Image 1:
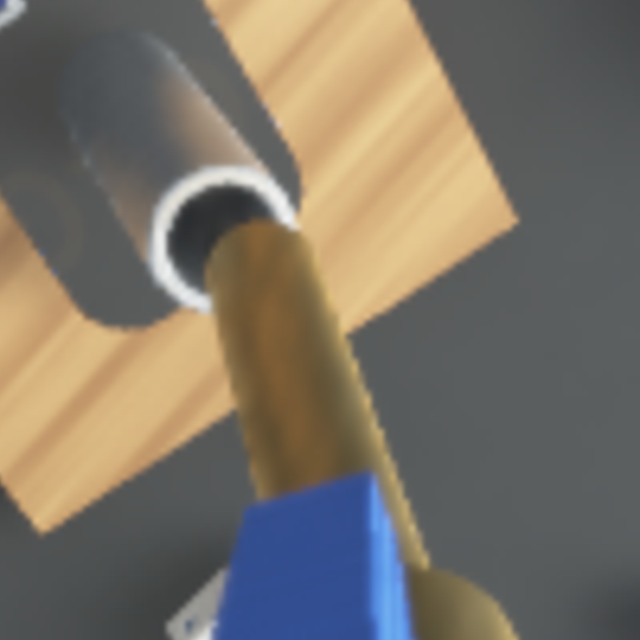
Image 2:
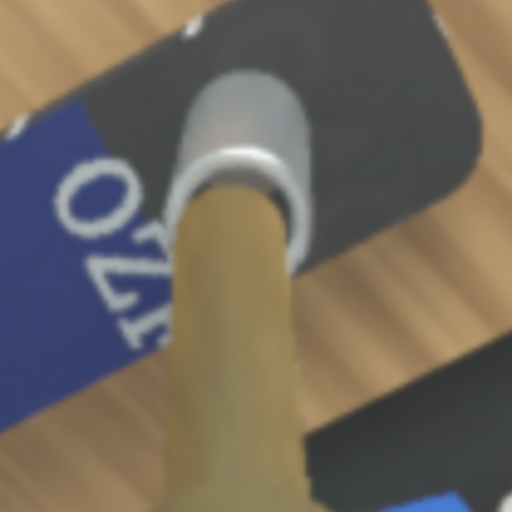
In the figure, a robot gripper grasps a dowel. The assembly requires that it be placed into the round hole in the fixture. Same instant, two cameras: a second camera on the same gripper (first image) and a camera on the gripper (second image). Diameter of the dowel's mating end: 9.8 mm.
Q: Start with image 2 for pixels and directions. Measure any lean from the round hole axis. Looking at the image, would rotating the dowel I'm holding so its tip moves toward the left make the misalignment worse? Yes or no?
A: Yes
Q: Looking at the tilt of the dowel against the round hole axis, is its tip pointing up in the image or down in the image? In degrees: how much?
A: Up, 7.8 degrees
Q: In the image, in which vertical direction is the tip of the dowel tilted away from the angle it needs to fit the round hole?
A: Up
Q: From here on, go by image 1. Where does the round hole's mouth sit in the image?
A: [223, 242]
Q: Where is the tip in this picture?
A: [260, 269]
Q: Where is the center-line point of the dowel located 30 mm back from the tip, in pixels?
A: [310, 435]
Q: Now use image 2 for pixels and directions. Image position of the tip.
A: [229, 235]
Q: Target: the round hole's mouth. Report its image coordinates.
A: [238, 225]
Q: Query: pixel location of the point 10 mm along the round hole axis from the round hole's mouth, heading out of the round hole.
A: [236, 251]
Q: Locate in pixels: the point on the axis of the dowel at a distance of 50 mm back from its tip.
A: [236, 507]
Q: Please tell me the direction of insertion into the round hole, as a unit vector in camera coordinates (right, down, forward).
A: [0.06, -0.43, 0.90]
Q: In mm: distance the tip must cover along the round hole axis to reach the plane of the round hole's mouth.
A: 9 mm
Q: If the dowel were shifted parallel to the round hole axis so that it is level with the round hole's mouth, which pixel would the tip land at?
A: [231, 213]
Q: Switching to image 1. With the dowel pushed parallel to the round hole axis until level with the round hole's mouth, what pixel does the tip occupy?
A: [235, 234]
